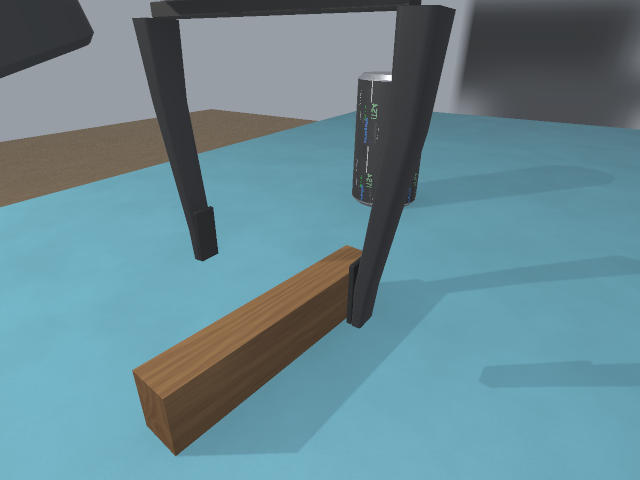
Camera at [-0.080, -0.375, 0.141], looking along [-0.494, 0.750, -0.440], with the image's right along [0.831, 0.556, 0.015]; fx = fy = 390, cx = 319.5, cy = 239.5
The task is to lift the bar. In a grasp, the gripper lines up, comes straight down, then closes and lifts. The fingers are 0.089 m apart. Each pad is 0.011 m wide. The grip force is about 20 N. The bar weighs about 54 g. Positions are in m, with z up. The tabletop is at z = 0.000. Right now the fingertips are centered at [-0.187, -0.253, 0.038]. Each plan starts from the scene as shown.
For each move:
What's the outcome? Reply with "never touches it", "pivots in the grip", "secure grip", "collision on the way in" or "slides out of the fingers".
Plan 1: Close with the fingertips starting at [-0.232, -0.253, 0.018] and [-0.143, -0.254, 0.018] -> secure grip
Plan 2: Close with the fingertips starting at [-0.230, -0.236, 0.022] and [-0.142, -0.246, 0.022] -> secure grip
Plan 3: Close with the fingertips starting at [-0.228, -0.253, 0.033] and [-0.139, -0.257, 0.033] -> never touches it
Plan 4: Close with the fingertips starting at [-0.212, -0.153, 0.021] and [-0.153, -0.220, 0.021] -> slides out of the fingers
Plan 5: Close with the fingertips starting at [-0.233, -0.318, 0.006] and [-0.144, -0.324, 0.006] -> secure grip
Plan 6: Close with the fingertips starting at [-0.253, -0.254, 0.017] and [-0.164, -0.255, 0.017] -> secure grip
